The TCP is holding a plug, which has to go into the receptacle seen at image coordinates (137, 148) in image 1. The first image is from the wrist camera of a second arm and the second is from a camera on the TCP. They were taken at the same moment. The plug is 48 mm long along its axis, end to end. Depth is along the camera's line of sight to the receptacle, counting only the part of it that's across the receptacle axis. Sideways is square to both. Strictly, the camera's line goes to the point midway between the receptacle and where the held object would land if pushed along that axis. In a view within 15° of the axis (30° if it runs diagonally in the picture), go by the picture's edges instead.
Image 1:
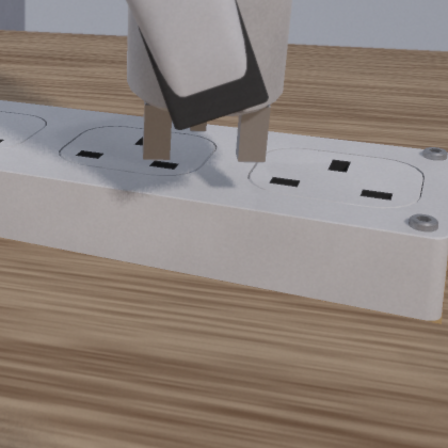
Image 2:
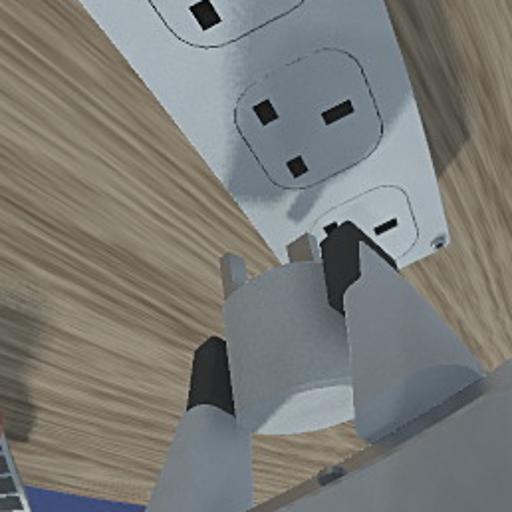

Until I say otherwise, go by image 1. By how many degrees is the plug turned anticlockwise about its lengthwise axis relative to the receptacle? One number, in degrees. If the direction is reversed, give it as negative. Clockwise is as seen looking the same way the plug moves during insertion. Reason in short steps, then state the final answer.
Across its tip, its midline runs from (141, 138) to (257, 140)
Matched to the receptacle, that would run from (144, 128) to (256, 150)
So it's rolled about 21° anticlockwise
So: 21
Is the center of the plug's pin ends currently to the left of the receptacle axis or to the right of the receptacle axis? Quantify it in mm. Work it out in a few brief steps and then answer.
Tip at (199, 139), receptacle at (137, 148)
Gap along the axis ≈ 14.2 mm
Pushed straight in, it lands at (198, 192)
Its miss has a component of 60.5 px to the right
Scale that way ≈ 3.76 px/mm
Offset = 60.5 / 3.76 = 16.1 mm
So: right, 16.1 mm
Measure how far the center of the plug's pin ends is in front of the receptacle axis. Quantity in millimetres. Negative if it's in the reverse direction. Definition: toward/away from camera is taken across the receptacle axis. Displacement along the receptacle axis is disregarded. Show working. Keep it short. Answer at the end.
Image 1: tip at (199, 139), receptacle at (137, 148)
Image 2: tip at (281, 253), receptacle at (313, 124)
Let g be the gap along the axis, d the offset away from image 1's camera, and s the offset to the right in image 1
s ≈ 16.1 mm
In image 1 it looks 2.6 mm out along the axis: 0.94 g + 0.34 d - 0.01 s = 2.6
In image 2 it looks -26.4 mm across the axis (right is positive): 0.97 d + 0.25 s = -26.4
Solving: g = 14.3 mm, d = -31.4 mm
So: 31.4
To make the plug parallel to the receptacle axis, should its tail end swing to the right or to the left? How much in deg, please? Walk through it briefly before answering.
Tip at (199, 139)
10 mm back along its center line: (201, 103)
If it were straight, that would be at (200, 100)
The difference has a component of 1.2 px to the right
At about 4.19 px/mm, that's 1.2 / 4.19 = 0.3 mm
Its tail end leans asin(0.3 / 10) = 2° that way, so its tip points to the left
So: left, 2°
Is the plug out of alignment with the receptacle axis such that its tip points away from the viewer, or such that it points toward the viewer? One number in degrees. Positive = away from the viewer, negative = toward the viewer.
9
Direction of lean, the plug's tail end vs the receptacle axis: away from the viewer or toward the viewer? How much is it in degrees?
toward, 9°
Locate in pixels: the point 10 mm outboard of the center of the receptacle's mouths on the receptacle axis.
(137, 115)
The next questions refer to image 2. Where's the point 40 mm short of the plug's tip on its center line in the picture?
(307, 382)
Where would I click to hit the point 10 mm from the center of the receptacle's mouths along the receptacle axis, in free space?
(325, 146)
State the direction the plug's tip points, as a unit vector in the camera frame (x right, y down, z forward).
[-0.13, -0.87, 0.48]
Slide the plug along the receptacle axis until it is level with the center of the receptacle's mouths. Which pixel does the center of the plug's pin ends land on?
(269, 219)
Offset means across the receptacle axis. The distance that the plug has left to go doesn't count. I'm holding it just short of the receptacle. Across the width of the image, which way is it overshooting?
To the left.
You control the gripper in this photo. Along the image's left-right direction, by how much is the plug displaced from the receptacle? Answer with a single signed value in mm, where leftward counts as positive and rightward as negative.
+23.1 mm
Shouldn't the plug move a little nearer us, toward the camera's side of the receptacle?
Yes
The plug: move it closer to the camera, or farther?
Closer
